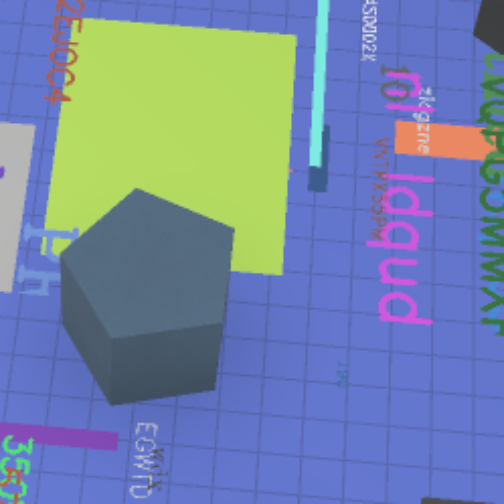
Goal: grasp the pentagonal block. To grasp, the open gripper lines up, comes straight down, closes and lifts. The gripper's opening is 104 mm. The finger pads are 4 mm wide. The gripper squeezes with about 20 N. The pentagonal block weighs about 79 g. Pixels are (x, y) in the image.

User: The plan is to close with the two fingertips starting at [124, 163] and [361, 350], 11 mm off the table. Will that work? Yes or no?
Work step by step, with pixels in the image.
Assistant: Way in: clear.
Between the pads: nothing. They close 8 mm to the side of it.
Answer: No
